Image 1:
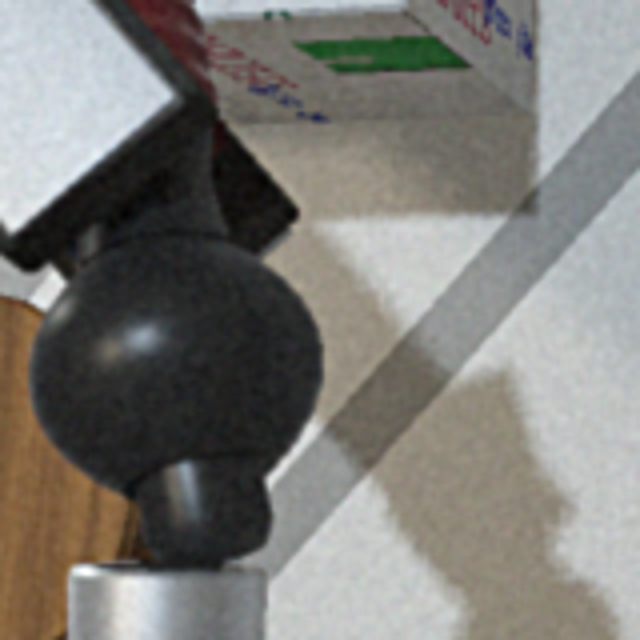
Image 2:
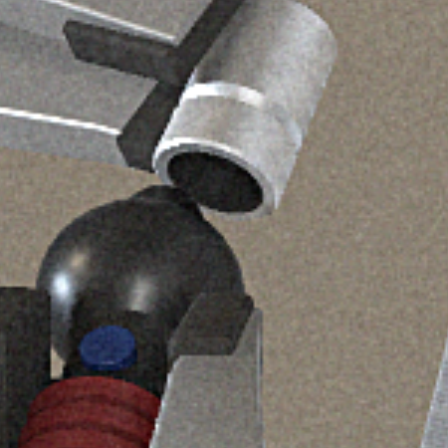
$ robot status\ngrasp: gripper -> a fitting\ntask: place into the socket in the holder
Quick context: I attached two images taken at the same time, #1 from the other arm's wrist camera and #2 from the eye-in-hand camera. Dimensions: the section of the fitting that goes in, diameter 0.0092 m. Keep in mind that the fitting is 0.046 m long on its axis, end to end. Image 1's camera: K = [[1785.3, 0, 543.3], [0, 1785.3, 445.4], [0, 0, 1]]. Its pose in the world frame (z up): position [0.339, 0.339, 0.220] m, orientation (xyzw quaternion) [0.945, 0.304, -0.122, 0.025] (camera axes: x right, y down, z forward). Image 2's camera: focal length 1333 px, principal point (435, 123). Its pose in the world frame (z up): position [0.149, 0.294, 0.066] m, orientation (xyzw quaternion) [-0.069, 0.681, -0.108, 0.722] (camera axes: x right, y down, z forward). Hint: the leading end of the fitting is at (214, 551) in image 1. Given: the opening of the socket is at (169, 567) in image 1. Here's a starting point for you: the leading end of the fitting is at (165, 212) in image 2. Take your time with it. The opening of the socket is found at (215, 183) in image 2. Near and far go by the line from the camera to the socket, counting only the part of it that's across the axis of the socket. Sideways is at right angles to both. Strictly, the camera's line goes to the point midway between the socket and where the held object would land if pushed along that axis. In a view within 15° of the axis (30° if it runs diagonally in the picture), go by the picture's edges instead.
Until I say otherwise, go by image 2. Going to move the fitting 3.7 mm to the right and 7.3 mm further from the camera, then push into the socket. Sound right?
Not yet. That move goes the wrong way. Swing the fitting's back end 6° to the left and 21° further from the camera, pivoting on its tip. Shift the fitting 3.7 mm to the right and 7.3 mm nearer to the camera. Then push it straight in.
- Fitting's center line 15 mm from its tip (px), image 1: (175, 356)
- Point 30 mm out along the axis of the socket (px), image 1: (180, 166)
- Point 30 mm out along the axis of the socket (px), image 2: (108, 431)
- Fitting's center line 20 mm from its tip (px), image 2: (129, 337)
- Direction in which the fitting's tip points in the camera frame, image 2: [0.01, -0.57, 0.82]
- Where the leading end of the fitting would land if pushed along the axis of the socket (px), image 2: (170, 201)
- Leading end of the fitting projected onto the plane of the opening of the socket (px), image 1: (213, 573)
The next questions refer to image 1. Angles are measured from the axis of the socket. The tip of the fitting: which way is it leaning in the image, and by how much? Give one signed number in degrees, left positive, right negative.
-12°
